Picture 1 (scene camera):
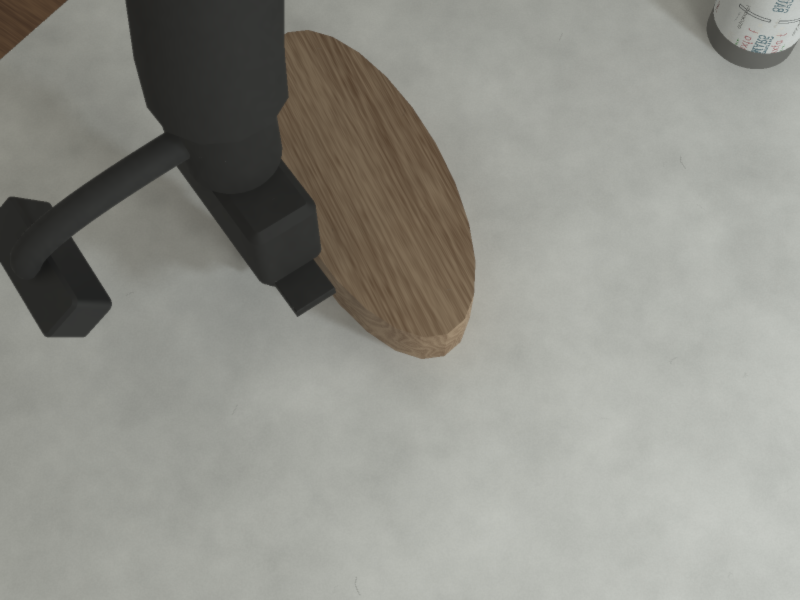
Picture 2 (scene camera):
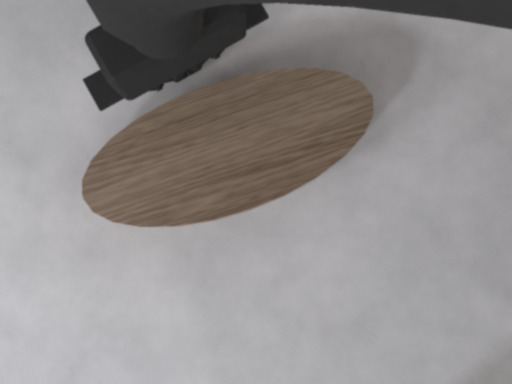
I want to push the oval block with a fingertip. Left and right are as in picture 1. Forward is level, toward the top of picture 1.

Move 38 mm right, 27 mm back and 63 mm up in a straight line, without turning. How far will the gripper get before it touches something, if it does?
All the way
